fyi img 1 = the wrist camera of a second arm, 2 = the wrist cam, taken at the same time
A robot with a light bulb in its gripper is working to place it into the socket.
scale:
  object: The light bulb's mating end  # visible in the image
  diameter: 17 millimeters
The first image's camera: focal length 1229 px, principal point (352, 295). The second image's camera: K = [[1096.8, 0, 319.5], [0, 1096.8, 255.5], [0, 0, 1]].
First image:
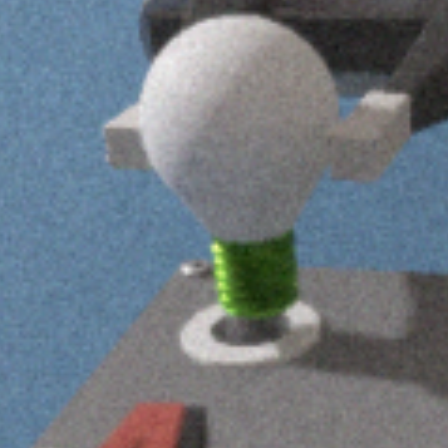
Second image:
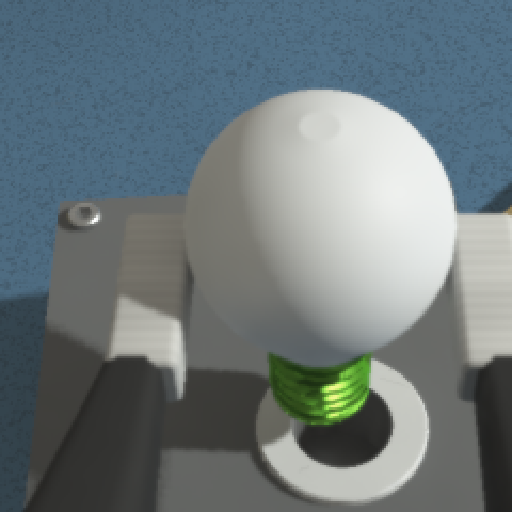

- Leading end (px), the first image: (260, 301)
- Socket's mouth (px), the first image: (251, 327)
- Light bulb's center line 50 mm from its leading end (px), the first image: (234, 60)
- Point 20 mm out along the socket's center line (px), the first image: (241, 239)
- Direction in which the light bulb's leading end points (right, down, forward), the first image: [0.06, 0.90, 0.44]
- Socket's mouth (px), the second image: (342, 423)
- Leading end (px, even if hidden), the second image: (319, 384)
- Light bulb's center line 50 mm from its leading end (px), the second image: (319, 169)
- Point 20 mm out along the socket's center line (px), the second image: (344, 353)
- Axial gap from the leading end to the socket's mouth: 7.7 mm
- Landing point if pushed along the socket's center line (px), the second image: (319, 409)
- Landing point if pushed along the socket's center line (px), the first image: (263, 334)
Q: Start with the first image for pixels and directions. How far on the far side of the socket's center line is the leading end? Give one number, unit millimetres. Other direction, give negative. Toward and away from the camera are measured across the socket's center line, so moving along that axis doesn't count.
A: -4.0
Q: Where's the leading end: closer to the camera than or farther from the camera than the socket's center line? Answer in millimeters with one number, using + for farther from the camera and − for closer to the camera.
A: -4.0
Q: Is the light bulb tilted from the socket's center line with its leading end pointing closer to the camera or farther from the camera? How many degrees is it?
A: 0°
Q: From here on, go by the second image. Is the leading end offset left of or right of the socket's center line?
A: Left
